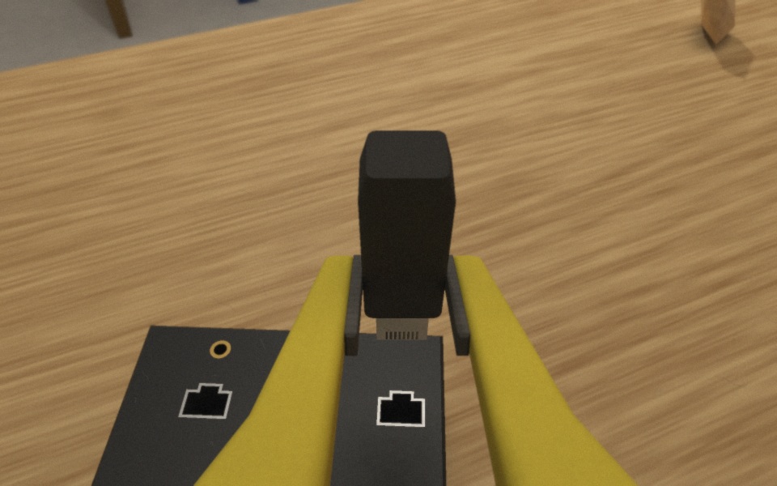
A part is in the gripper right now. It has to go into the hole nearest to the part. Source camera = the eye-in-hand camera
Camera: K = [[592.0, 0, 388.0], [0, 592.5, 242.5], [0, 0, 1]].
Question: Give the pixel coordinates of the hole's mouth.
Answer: (401, 411)
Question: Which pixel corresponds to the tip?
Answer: (401, 328)
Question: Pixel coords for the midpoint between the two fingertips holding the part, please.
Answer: (403, 263)
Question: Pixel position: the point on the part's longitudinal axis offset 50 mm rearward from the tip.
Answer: (406, 175)
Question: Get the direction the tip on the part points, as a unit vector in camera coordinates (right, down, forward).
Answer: [0.00, 0.63, 0.78]
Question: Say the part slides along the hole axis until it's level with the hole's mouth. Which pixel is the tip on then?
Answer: (398, 410)
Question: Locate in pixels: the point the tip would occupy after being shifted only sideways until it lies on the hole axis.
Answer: (404, 329)
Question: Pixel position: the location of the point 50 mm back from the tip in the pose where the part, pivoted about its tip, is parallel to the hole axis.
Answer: (406, 165)
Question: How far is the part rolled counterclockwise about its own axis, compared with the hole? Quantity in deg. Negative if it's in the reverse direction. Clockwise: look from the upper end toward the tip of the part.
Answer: 2
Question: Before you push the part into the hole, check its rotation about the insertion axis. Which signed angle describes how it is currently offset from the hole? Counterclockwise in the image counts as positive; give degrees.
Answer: +2°
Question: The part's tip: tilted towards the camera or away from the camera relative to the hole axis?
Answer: away
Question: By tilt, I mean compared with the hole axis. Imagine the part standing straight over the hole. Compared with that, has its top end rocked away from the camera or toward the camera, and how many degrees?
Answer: Toward the camera, 3 degrees.
